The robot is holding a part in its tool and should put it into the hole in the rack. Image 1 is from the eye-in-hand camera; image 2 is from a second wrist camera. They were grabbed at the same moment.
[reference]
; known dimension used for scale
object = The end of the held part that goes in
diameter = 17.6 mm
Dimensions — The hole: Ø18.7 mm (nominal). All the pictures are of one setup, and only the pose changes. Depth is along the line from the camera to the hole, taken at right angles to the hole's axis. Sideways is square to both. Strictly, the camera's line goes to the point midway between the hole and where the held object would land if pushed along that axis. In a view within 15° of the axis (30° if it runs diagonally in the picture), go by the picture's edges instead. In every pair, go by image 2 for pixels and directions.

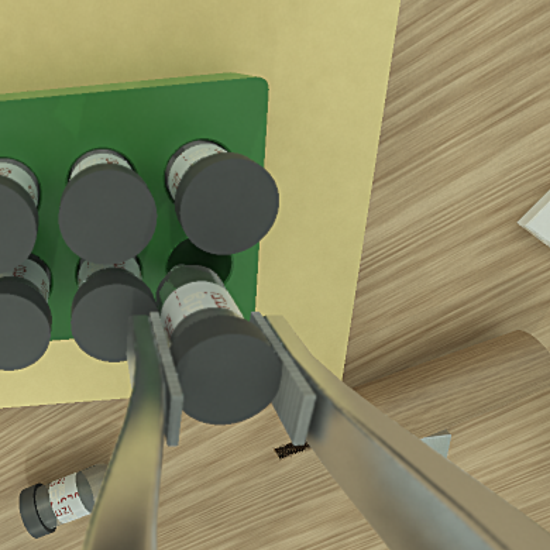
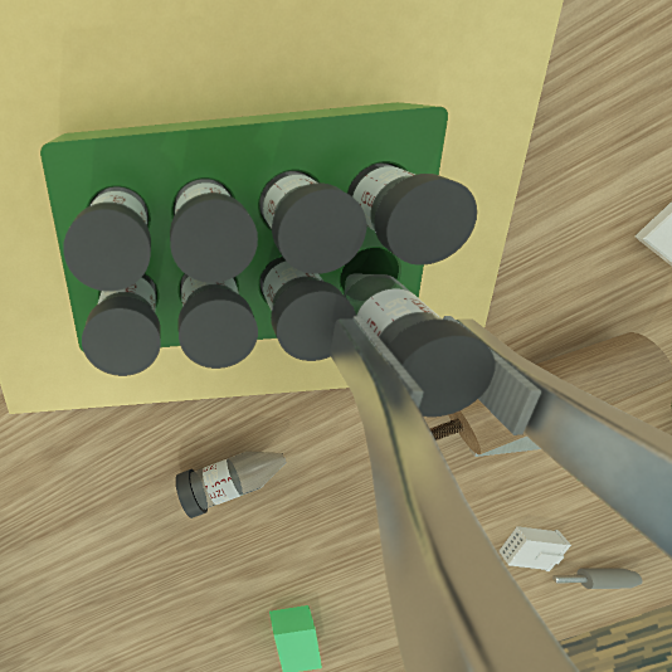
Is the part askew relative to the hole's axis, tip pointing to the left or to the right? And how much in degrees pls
0°
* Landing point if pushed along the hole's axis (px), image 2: (350, 278)

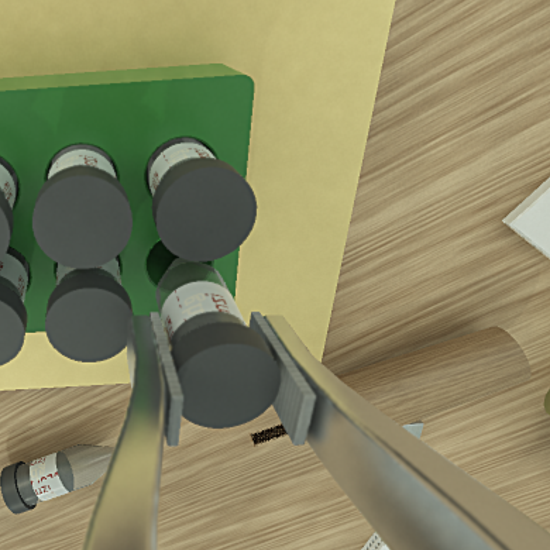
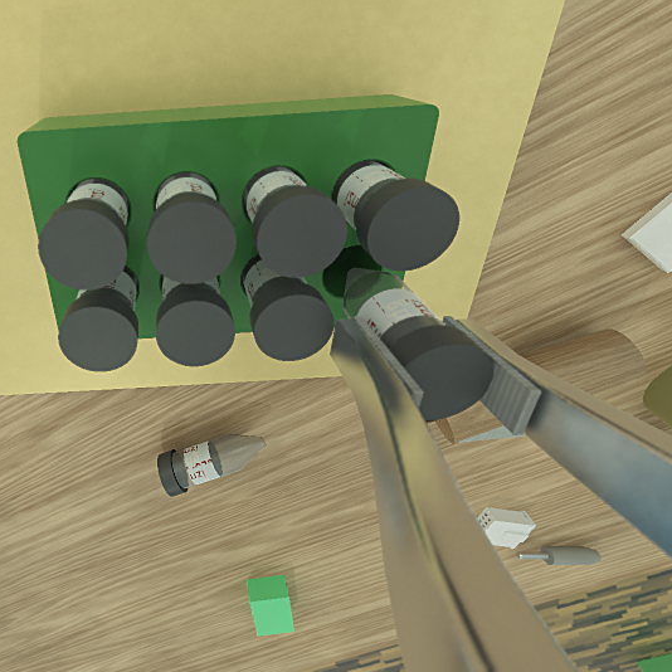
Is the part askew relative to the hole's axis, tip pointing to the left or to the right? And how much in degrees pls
0°
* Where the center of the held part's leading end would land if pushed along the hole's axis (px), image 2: (352, 271)
